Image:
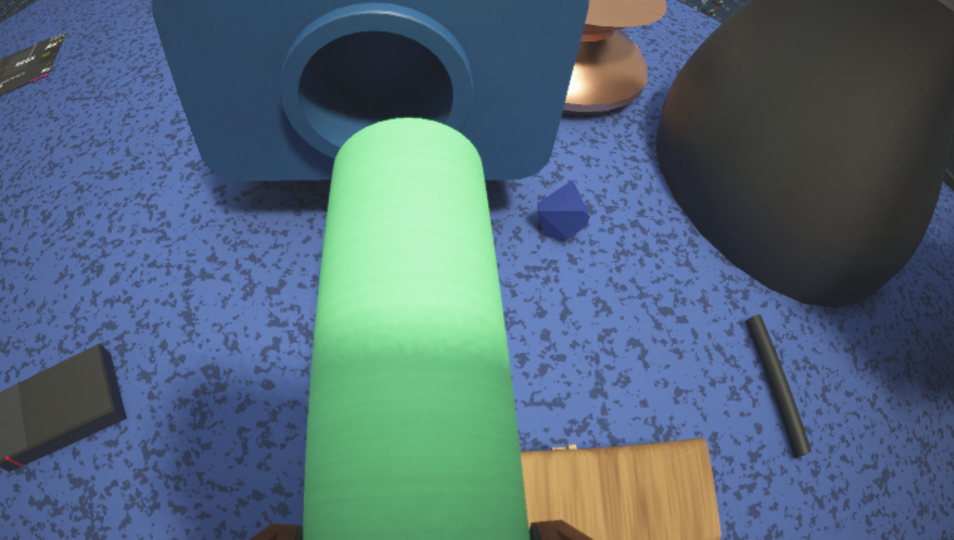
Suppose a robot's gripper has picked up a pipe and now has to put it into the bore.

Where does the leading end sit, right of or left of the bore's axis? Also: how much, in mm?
Right, 8 mm

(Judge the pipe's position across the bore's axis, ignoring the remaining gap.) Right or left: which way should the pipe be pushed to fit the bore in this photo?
It should be pushed to the left.

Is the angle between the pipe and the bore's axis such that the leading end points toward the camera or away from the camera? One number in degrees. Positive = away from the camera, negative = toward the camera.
1

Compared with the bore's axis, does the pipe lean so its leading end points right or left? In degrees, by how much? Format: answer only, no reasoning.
Left, 1°

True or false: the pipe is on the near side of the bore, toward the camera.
False

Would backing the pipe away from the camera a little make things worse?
Yes

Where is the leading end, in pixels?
[407, 177]

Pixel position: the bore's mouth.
[375, 98]

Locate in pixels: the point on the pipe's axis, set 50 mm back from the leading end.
[412, 425]

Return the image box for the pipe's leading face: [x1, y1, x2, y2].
[333, 118, 482, 225]

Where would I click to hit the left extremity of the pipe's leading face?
[333, 174]

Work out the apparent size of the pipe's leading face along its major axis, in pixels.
150 px

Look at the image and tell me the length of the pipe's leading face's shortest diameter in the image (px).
106 px

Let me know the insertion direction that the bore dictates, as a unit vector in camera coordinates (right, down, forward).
[-0.04, -0.79, 0.61]

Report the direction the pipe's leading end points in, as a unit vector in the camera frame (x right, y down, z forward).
[-0.06, -0.78, 0.62]

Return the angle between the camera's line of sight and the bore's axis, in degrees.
37°

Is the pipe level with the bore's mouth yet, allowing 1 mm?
No

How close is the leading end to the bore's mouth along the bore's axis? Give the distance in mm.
22 mm

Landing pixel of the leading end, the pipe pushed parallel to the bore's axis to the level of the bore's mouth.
[409, 108]

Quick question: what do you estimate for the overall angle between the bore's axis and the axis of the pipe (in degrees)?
1°
